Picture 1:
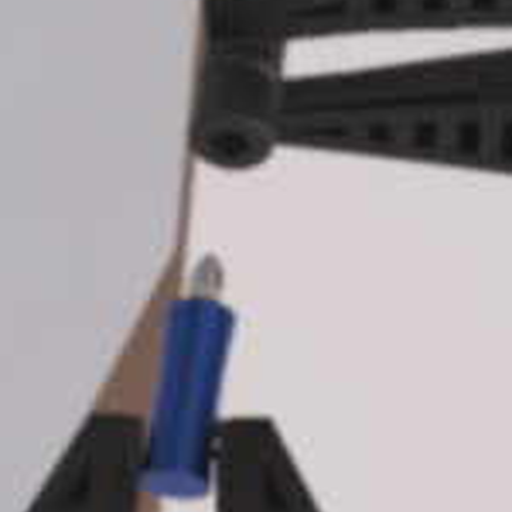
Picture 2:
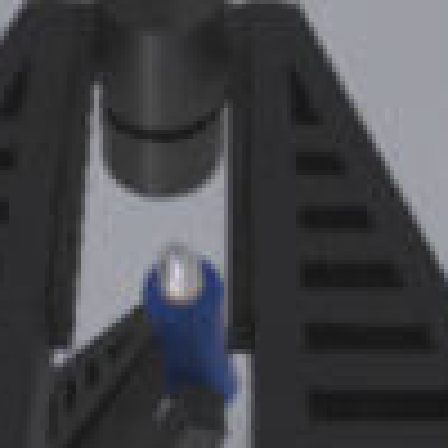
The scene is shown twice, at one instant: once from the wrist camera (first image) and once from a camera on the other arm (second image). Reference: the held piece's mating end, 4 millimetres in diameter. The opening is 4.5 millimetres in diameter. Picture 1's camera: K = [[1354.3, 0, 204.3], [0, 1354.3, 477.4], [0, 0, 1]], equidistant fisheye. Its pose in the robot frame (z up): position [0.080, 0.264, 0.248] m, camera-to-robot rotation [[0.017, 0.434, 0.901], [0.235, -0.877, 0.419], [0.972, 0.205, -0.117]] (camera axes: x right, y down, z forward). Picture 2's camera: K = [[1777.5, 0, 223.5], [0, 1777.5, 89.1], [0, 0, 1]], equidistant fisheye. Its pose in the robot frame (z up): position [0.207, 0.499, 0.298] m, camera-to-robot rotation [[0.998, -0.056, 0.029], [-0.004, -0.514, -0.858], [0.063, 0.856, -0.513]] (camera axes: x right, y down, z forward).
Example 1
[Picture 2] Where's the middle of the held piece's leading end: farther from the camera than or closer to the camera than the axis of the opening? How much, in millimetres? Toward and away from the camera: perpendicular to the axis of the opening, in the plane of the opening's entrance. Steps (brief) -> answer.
Picture 2: tip at (174, 249), opening at (162, 151)
Picture 1: tip at (210, 257), opening at (230, 144)
Let g be the gap along the axis, d the offset away from picture 2's camera, and s the offset to the right in picture 2
s ≈ 1.1 mm
In picture 2 it looks 9.2 mm out along the axis: 0.58 g - 0.82 d = 9.2
In picture 1 it looks 13.0 mm out along the axis: 0.75 g + 0.09 d + 0.66 s = 13.0
Solving: g = 16.3 mm, d = 0.3 mm
So: farther, 0.3 mm
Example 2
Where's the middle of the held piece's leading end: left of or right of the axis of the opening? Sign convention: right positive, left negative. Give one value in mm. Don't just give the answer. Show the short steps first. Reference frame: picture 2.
Tip at (174, 249), opening at (162, 151)
Gap along the axis ≈ 16.4 mm
Pushed straight in, it lands at (174, 147)
Its miss has a component of 12.4 px right
Scale that way ≈ 11.68 px/mm
Offset = 12.4 / 11.68 = 1.1 mm
So: +1.1
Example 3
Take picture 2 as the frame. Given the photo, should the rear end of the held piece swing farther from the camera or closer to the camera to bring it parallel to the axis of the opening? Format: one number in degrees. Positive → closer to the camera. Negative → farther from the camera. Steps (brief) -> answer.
Tip at (174, 249)
20 mm back along its center line: (195, 349)
If it were straight, that would be at (174, 353)
The difference has a component of 2.6 px farther from the camera
At about 8.5 px/mm, that's 2.6 / 8.5 = 0.3 mm
Its rear end leans asin(0.3 / 20) = 1° that way, so its tip points closer to the camera
So: +1
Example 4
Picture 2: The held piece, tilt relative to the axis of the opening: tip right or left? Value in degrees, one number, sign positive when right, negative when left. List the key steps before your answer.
Tip at (174, 249)
20 mm back along its center line: (195, 349)
If it were straight, that would be at (174, 353)
The difference has a component of 20.7 px right
At about 9.74 px/mm, that's 20.7 / 9.74 = 2.1 mm
Its rear end leans asin(2.1 / 20) = 6° that way, so its tip points left
So: -6
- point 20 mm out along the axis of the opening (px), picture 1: (209, 277)
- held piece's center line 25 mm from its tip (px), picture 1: (178, 460)
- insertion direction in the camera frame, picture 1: [0.13, -0.88, 0.46]
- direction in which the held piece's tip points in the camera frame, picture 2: [-0.08, -0.59, -0.80]
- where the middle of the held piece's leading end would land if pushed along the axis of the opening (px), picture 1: (227, 150)
